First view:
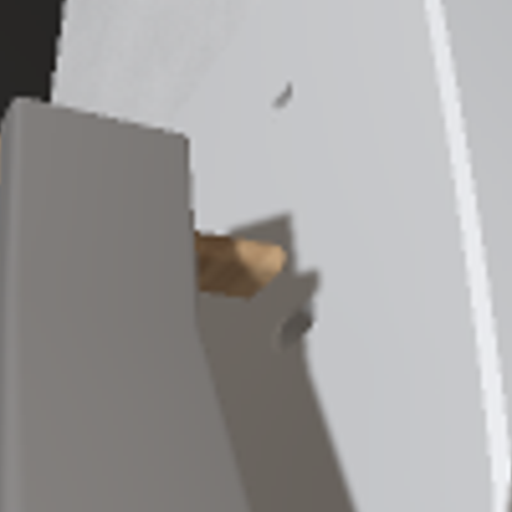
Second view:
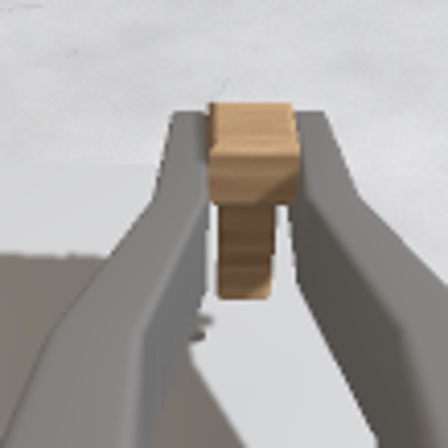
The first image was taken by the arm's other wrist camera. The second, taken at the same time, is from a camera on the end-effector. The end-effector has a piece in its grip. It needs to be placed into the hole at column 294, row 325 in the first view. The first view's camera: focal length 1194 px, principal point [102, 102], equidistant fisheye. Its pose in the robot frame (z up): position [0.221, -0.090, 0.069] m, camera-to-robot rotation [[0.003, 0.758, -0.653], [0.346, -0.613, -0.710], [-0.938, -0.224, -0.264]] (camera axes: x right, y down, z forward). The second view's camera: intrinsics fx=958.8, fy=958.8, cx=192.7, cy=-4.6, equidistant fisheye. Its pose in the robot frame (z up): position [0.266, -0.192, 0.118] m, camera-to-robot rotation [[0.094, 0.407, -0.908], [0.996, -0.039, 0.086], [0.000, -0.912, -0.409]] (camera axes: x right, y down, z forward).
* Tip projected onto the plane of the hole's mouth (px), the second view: [241, 334]
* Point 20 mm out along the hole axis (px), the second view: [174, 233]
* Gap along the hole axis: 8 mm
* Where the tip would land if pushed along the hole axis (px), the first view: [342, 287]
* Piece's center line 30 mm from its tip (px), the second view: [252, 128]
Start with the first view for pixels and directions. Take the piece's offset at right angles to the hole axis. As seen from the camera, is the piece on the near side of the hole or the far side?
near
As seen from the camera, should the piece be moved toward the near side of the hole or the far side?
far
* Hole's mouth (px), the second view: [176, 333]
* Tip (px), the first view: [266, 273]
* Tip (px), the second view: [243, 294]
